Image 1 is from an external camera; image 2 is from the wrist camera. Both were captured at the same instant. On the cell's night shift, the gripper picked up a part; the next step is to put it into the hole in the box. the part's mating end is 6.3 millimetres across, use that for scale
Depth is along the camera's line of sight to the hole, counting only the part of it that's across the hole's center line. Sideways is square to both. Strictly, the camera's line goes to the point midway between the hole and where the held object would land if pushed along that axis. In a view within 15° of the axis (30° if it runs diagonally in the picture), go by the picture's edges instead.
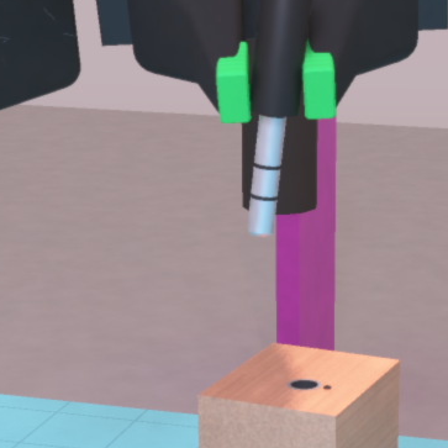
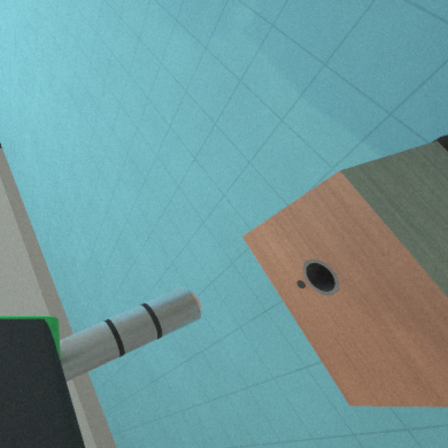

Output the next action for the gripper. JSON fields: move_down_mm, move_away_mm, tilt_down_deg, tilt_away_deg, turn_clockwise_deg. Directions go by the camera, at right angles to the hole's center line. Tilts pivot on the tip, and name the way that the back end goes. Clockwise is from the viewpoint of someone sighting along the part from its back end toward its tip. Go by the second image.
{"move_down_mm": 4.5, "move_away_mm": 9.8, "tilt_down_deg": -3, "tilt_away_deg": -6, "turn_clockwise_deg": 0}
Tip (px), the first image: (259, 234)
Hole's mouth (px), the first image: (304, 384)
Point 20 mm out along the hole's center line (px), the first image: (304, 307)
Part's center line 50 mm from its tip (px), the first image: (282, 26)
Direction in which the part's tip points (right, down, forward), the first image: [-0.12, 0.96, 0.27]
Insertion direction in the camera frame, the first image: [-0.01, 0.96, 0.28]
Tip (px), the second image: (193, 301)
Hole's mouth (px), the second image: (320, 277)
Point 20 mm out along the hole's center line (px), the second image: (253, 304)
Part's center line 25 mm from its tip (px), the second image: (72, 356)
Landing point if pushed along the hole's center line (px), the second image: (340, 244)
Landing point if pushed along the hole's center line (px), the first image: (260, 384)
